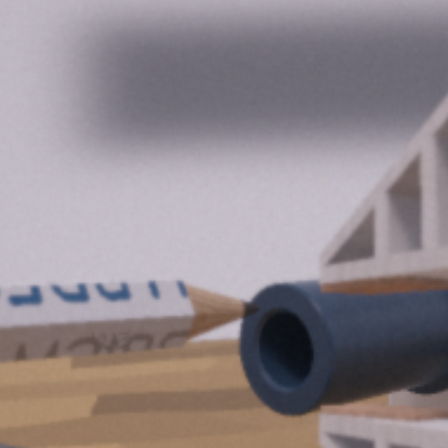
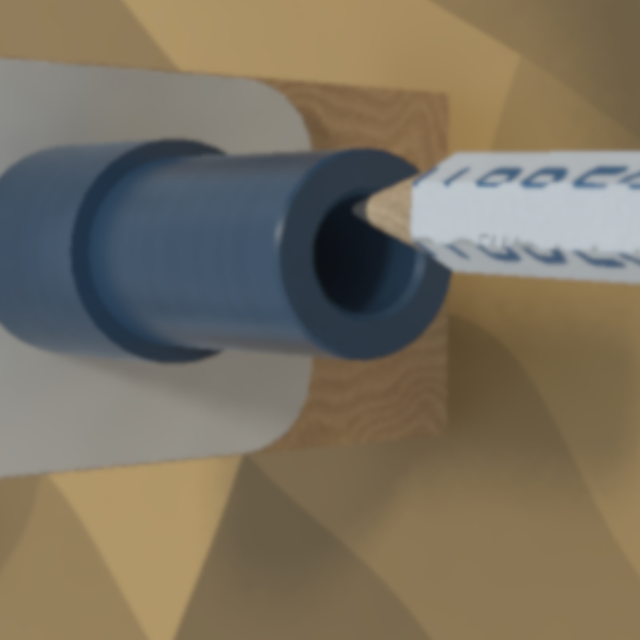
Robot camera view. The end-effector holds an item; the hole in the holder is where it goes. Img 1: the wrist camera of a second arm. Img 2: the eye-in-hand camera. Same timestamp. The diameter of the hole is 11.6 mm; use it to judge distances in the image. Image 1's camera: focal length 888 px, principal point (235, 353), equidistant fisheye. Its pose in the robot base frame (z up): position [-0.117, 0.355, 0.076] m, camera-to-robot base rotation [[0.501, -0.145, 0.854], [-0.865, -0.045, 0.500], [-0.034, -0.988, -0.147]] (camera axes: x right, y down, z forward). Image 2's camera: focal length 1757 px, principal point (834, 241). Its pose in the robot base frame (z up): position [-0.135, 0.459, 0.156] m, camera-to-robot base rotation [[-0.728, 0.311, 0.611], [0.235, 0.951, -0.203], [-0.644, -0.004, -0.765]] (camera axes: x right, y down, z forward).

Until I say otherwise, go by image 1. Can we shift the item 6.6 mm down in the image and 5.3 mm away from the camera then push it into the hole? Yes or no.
No. Swing the item's rear end 3 degrees down in the image, pivoting on its leading end. Then make that move, and push it straight in.
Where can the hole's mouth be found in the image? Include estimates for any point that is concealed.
(282, 350)
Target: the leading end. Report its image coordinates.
(257, 308)
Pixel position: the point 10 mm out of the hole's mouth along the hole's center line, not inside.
(232, 358)
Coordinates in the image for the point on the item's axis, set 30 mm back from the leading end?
(69, 318)
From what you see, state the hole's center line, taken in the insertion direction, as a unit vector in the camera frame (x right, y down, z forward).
[0.75, -0.12, 0.65]
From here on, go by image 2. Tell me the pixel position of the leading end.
(358, 209)
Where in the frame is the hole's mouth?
(370, 254)
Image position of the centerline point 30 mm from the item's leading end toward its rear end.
(570, 215)
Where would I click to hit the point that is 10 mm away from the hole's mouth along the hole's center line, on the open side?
(435, 255)
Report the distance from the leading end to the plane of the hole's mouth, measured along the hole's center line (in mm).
8.6 mm
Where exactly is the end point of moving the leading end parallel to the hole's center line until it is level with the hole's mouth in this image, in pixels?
(303, 210)
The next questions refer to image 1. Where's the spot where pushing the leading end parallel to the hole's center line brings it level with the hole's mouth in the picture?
(300, 303)
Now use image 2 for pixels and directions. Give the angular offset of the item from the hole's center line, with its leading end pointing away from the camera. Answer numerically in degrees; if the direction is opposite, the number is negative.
3
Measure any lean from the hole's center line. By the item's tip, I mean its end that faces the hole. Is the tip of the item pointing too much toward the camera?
No
